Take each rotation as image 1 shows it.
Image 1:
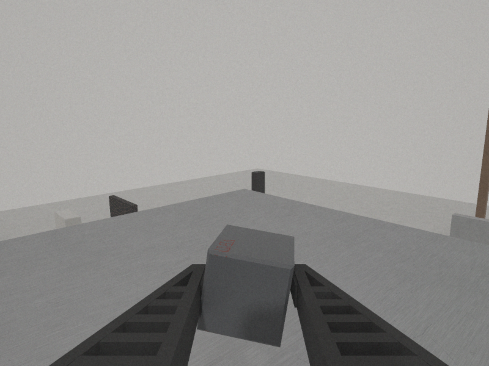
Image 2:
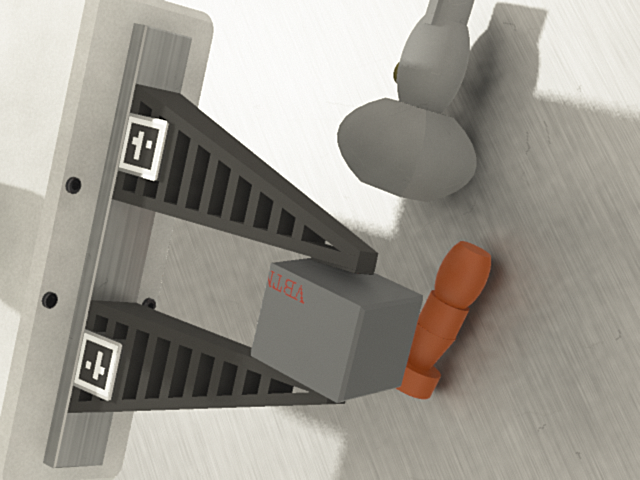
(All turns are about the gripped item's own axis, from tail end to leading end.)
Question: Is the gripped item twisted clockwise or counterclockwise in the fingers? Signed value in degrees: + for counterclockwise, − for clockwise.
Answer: -9
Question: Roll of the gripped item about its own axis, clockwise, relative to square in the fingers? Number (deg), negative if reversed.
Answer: +9
